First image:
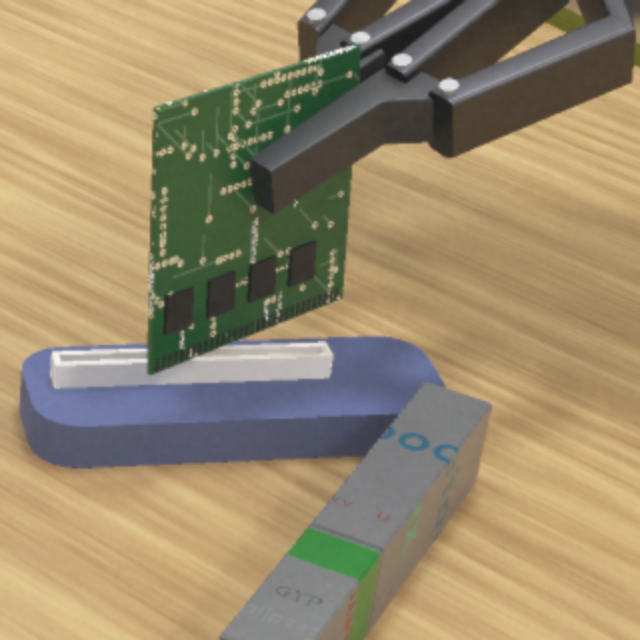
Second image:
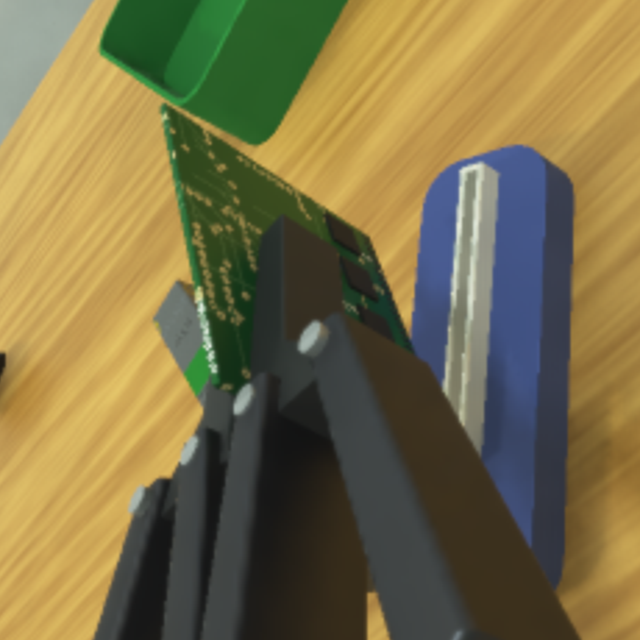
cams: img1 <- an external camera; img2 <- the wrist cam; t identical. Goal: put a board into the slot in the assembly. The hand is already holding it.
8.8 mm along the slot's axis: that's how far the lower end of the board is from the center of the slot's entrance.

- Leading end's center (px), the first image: [247, 335]
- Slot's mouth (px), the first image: [193, 352]
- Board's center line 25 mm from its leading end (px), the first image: [252, 242]
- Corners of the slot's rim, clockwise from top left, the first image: [58, 354], [322, 344], [326, 351], [61, 361]
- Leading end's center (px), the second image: [408, 343]
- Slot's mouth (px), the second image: [460, 303]
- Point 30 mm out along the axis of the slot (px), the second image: [373, 262]
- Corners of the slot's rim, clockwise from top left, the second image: [465, 171], [476, 168], [455, 453], [443, 453]
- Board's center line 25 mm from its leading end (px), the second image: [339, 306]
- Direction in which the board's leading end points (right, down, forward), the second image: [0.65, 0.37, 0.66]
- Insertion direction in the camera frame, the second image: [0.72, 0.31, 0.62]
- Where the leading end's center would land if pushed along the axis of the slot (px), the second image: [433, 353]
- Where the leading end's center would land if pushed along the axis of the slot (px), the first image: [243, 365]

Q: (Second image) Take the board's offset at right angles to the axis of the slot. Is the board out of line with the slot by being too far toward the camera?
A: No

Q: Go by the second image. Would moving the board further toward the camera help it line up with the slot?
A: Yes

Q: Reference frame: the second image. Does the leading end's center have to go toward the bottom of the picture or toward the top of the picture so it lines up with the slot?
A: Up

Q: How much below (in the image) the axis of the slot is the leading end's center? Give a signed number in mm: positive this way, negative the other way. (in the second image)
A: +13.1

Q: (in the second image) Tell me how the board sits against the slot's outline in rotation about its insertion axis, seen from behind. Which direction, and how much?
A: Counterclockwise, 31 degrees

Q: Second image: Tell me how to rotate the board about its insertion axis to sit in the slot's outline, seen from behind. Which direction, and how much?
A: Clockwise, 31 degrees

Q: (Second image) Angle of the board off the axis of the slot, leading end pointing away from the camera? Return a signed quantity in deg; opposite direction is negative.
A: +4
